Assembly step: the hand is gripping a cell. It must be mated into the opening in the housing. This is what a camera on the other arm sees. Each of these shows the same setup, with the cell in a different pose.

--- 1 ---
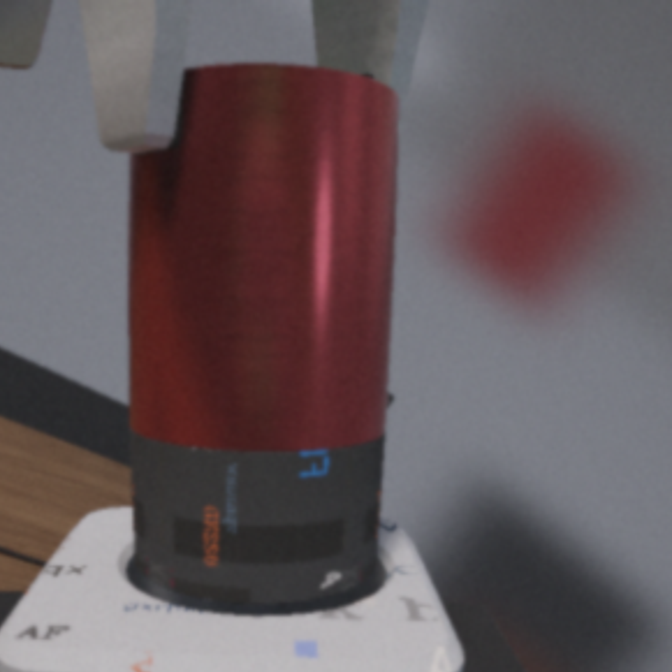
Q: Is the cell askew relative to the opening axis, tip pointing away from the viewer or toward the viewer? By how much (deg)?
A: 0°
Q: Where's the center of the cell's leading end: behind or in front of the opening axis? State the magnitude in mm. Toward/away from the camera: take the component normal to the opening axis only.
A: 0.1 mm behind
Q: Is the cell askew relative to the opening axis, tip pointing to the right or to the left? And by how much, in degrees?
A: 0°
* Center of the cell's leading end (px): (255, 556)
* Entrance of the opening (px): (256, 557)
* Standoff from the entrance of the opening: 0.2 mm

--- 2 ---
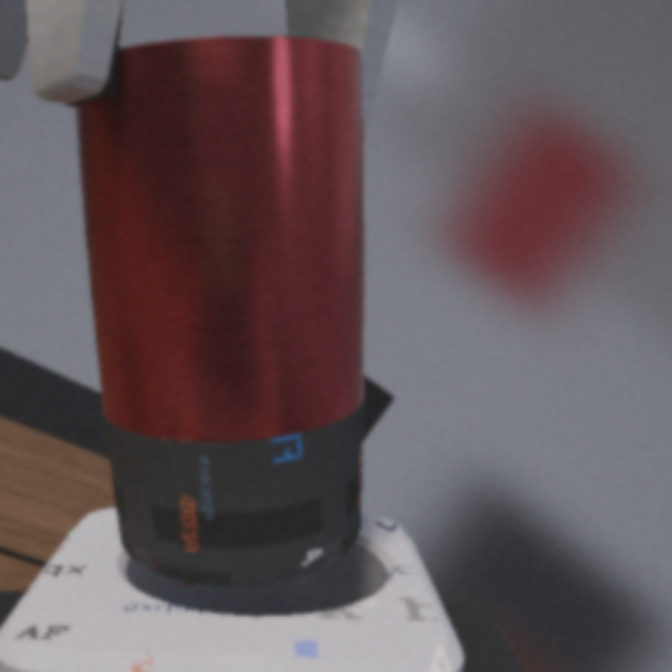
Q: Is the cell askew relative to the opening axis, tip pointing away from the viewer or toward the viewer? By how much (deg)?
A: 9° away
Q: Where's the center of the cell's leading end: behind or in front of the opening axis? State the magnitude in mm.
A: 1.7 mm behind
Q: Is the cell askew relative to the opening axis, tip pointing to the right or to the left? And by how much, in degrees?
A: 3° right
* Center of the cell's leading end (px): (240, 524)
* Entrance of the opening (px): (256, 557)
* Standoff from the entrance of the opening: 4.2 mm

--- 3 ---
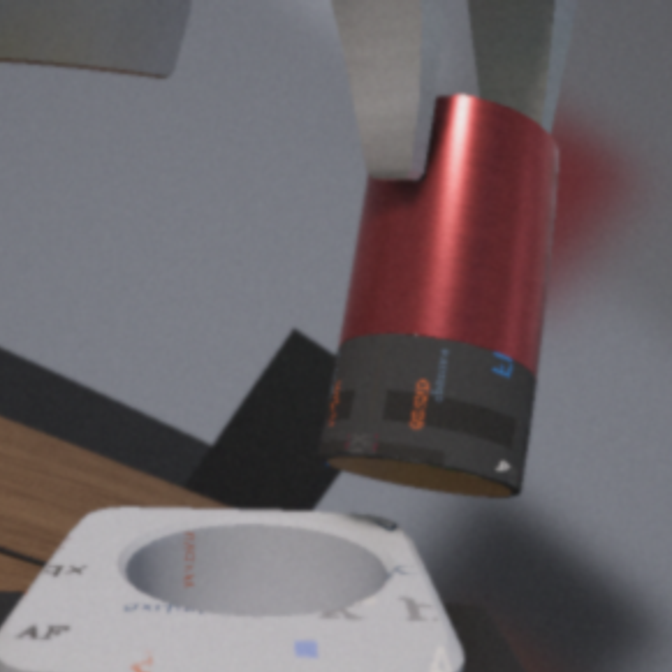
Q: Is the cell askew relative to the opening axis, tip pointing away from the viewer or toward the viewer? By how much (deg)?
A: 21° toward
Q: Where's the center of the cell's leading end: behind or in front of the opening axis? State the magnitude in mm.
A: 22.5 mm behind
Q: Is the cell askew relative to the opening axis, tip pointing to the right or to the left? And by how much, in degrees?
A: 7° left
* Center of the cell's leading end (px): (419, 478)
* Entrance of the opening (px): (256, 557)
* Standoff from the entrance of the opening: 6.7 mm
